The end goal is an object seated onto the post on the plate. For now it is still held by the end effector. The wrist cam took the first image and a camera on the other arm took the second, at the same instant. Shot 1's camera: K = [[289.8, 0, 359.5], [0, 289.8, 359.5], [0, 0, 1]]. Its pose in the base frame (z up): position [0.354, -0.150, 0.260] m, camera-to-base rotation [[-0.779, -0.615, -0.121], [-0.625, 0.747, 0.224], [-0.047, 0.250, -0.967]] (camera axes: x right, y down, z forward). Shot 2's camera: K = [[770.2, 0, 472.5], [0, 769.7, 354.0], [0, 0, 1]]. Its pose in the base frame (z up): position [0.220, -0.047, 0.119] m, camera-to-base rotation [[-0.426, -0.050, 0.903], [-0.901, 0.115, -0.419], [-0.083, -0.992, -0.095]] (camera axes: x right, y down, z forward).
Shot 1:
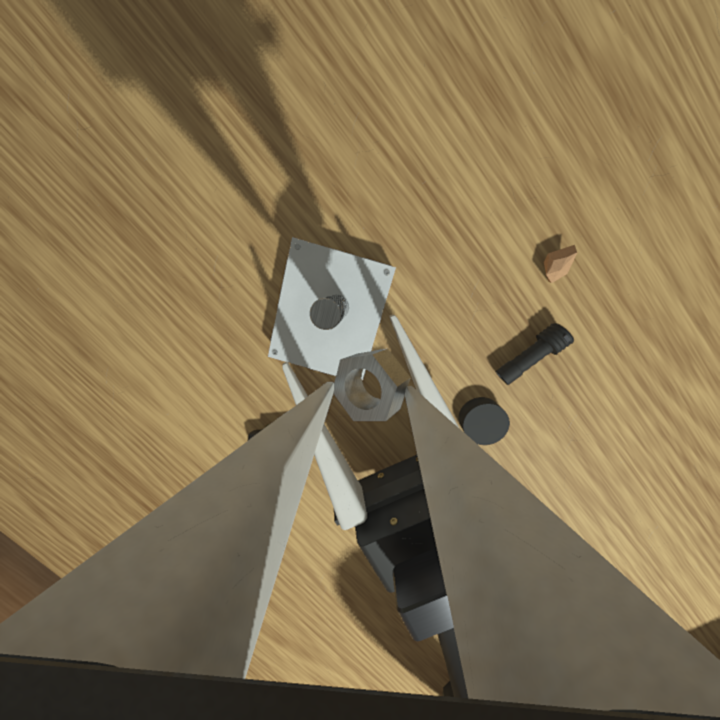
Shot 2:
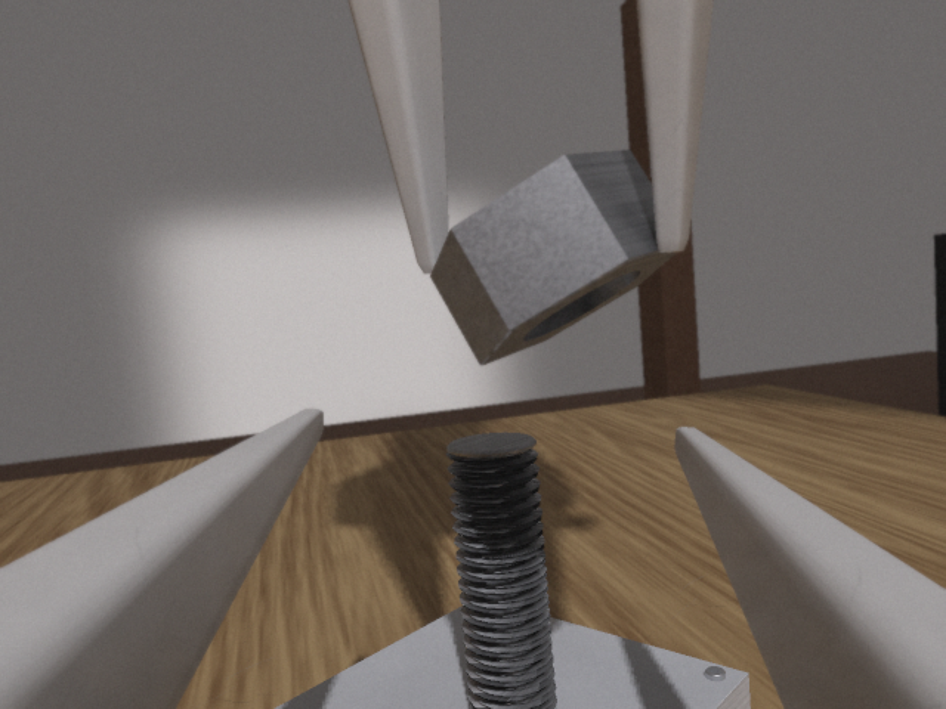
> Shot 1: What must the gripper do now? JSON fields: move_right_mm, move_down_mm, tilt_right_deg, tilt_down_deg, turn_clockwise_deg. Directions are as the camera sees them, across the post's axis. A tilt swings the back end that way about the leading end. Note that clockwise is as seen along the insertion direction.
{"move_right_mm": -32.4, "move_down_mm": -31.7, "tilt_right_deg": 28, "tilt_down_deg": 1, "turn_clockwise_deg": 0}
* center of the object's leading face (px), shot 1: (378, 380)
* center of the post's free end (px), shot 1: (324, 314)
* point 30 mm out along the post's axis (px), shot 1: (315, 320)
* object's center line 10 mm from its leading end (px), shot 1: (369, 385)
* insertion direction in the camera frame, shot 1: [0.05, -0.25, 0.97]
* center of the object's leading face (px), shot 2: (581, 306)
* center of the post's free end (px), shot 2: (491, 441)
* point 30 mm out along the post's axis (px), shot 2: (479, 301)
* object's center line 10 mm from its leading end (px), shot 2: (549, 252)
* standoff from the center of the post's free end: 29 mm
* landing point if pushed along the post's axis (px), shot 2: (594, 489)
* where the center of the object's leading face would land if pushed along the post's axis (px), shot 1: (377, 365)
